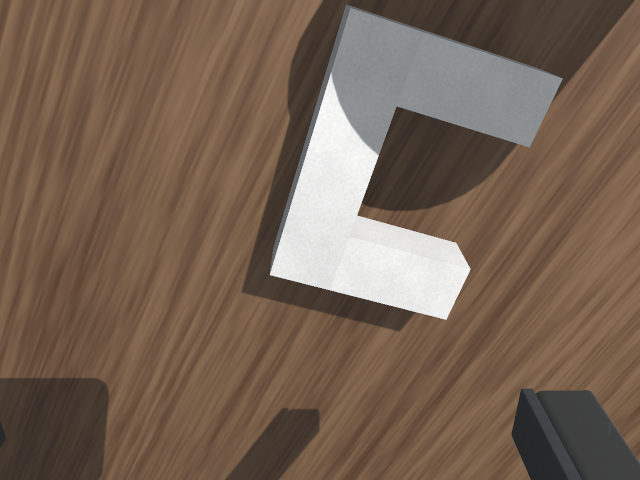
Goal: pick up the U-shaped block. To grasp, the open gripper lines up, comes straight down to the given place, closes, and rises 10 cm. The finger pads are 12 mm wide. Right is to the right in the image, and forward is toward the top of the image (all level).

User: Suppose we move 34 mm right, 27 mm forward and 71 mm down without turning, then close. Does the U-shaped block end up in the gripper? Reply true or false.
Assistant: true
